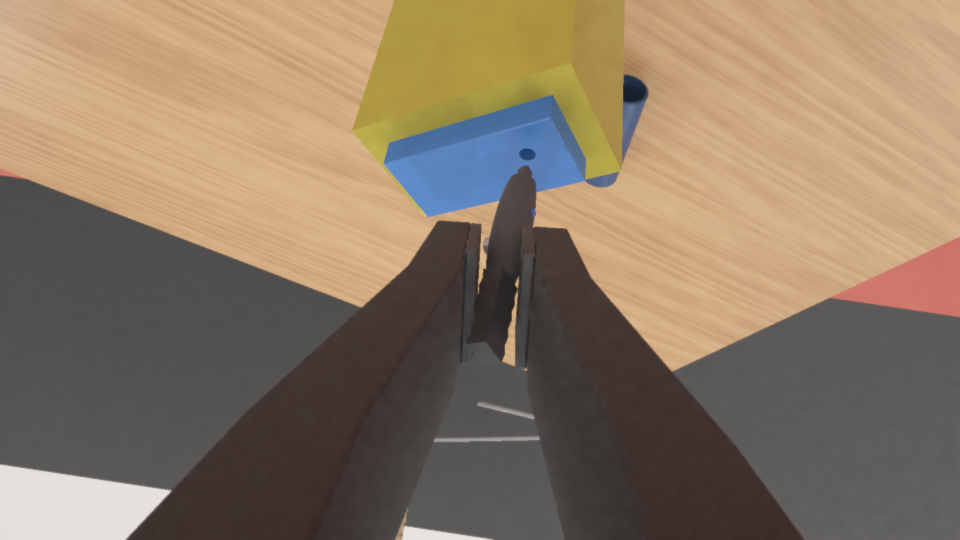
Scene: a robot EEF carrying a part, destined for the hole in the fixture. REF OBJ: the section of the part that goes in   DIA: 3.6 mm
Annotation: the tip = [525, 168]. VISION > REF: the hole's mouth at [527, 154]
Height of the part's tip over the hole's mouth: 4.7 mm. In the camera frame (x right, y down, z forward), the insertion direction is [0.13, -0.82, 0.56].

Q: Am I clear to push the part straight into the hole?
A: No. Tilt the part's tail end 3.9° to the right and 5.2° further from the camera, pivoting on its tip. Then guide it straight in.
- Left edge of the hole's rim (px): [519, 153]
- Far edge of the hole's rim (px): [526, 160]
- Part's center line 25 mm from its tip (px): [508, 245]
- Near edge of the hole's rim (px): [528, 148]
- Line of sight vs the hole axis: 46.1°
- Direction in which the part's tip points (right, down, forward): [0.19, -0.75, 0.63]
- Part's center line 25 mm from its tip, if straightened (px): [515, 252]
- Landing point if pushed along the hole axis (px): [527, 154]
